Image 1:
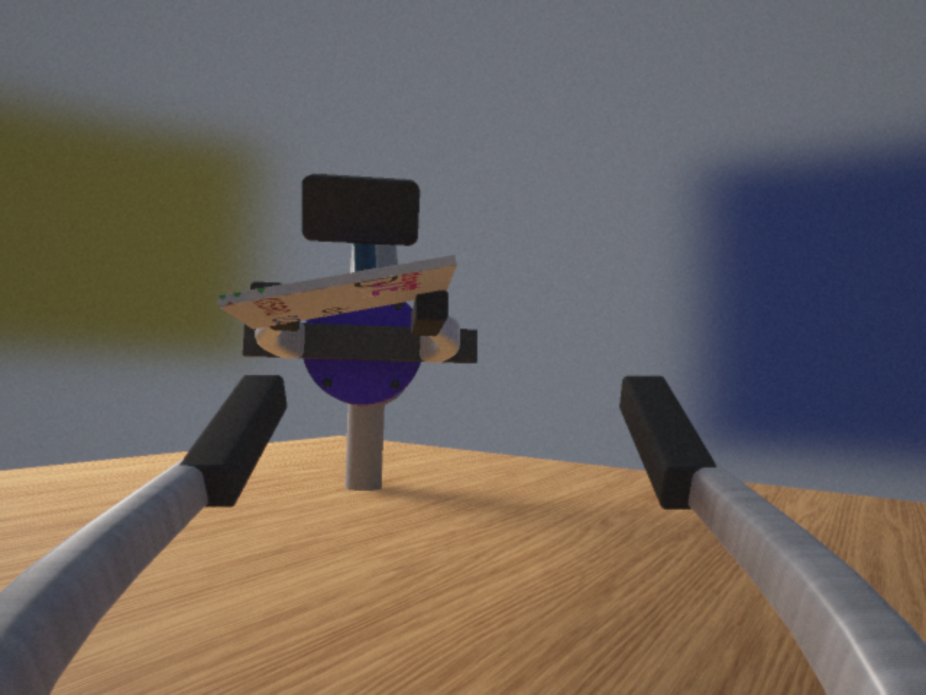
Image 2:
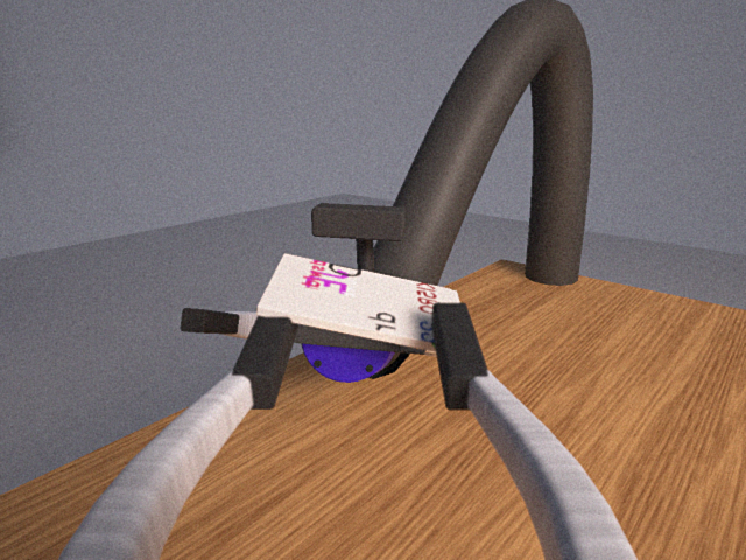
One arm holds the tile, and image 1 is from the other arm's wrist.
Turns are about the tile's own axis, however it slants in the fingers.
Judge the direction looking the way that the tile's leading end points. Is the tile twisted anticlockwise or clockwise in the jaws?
clockwise
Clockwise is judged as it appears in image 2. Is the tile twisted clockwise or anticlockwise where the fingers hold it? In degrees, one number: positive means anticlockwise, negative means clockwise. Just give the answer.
-13
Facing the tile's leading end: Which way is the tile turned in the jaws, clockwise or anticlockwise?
anticlockwise
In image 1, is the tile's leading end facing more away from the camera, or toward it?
toward
